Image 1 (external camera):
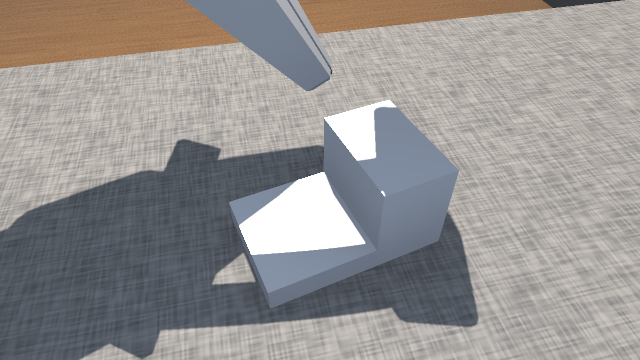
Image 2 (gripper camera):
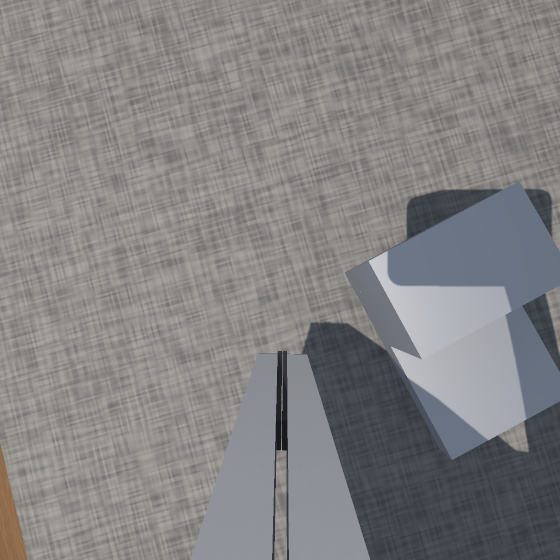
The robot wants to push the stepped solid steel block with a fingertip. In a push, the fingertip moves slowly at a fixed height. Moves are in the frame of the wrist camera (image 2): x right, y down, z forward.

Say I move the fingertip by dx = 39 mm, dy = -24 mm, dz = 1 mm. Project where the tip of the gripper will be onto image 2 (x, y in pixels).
(419, 282)

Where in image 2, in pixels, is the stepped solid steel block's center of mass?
(450, 302)

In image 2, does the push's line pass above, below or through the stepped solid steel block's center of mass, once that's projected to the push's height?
Above it

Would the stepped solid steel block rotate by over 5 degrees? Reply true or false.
true

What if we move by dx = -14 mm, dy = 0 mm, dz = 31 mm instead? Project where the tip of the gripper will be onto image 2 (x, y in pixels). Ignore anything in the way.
(242, 346)

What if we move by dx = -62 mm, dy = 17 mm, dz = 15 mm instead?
(90, 406)

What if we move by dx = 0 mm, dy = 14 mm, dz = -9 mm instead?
(280, 426)

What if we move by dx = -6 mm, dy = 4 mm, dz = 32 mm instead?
(264, 358)

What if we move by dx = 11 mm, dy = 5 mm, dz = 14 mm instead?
(317, 372)
